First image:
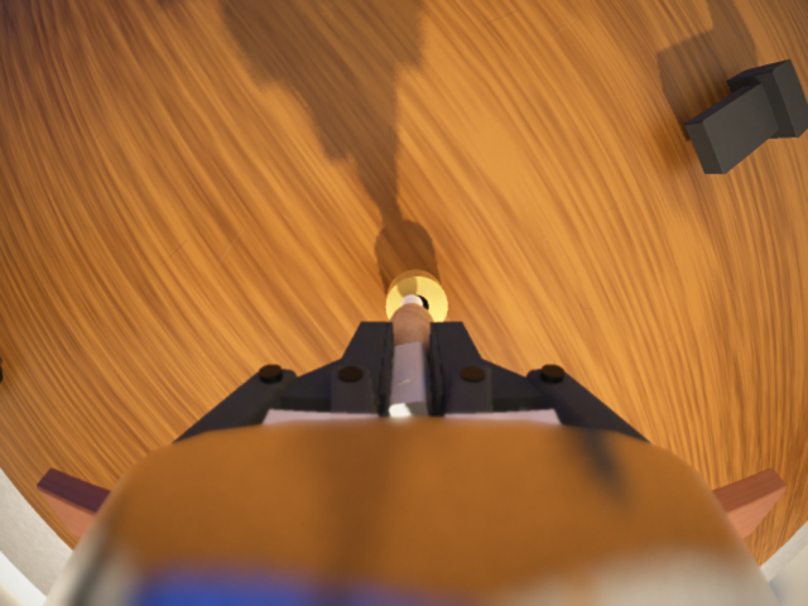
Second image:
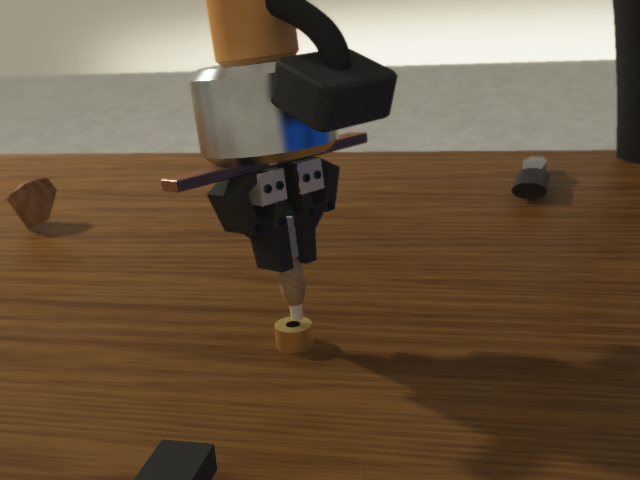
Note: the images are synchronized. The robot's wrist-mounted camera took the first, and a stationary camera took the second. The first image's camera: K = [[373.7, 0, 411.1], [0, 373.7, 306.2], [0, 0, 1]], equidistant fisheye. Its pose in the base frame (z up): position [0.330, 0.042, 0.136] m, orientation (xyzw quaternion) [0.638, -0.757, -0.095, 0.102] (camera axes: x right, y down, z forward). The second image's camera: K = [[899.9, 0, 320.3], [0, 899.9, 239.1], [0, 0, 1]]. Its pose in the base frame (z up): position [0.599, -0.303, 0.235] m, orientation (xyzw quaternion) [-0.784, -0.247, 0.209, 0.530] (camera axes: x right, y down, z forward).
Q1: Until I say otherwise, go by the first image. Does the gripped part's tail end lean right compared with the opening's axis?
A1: No

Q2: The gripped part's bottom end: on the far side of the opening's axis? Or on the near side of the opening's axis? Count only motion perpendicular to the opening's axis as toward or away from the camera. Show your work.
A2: The first image: tip at (411, 304), opening at (416, 306)
The second image: tip at (297, 318), opening at (293, 324)
Let g be the gap along the axis, d the offset away from the first image's camera, and s the offset to the right in the first image
s ≈ -1.7 mm
In the first image it looks -1.1 mm out along the axis: 0.28 g + 0.96 d + 0.02 s = -1.1
In the second image it looks 3.0 mm out along the axis: 0.9 g + 0.29 d - 0.32 s = 3.0
Solving: g = 3.4 mm, d = -2.1 mm
Answer: Near side

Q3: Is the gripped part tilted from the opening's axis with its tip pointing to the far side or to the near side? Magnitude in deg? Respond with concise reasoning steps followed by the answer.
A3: If it were straight, the gripped part would be seen about 16° from end-on
It's seen about 23° from end-on
Its tail end leans 23 - 16 = 7° to the far side, so its tip points to the near side
Answer: Near side, 7°
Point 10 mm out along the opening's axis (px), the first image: (418, 315)
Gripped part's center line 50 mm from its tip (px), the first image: (411, 395)
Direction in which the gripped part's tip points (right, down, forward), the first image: [0.00, -0.39, 0.92]
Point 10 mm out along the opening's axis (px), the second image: (291, 308)
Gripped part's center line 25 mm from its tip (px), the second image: (291, 276)
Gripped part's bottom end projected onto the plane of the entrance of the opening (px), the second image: (297, 323)
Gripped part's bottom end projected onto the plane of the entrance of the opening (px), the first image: (411, 301)
